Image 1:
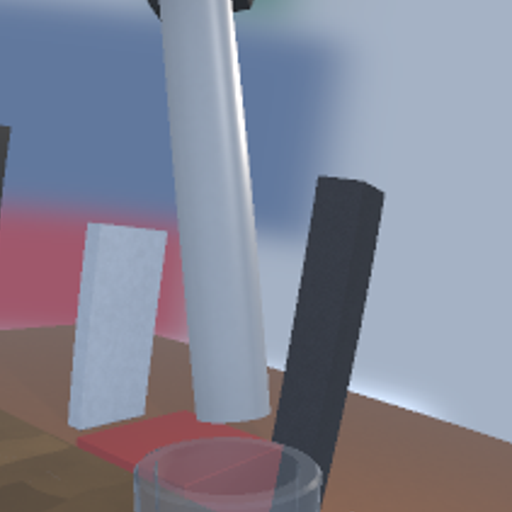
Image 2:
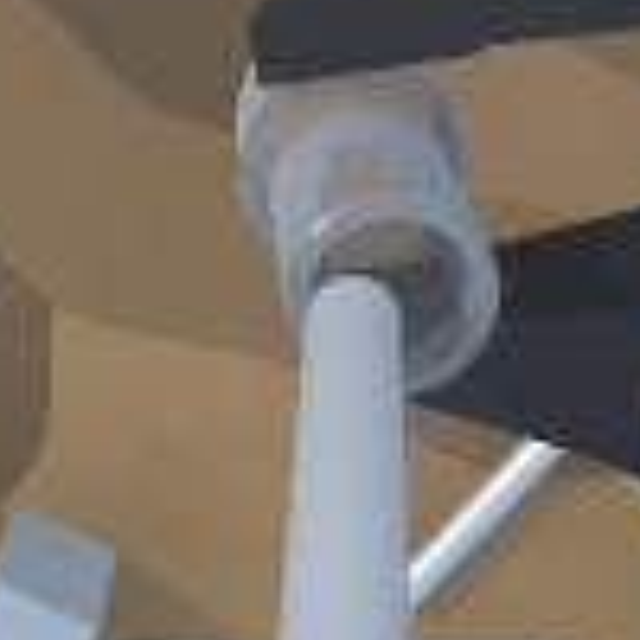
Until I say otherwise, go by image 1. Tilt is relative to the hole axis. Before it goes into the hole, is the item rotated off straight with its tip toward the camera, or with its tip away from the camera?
It's rotated with its tip toward the camera.
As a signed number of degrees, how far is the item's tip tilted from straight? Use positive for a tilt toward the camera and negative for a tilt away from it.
+6°
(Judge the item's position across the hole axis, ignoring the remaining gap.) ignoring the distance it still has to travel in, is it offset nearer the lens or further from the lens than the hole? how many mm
further from the lens, 4 mm
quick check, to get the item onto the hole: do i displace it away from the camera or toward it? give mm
toward the camera, 4 mm
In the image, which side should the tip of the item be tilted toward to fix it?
Left
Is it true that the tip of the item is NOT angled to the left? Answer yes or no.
yes
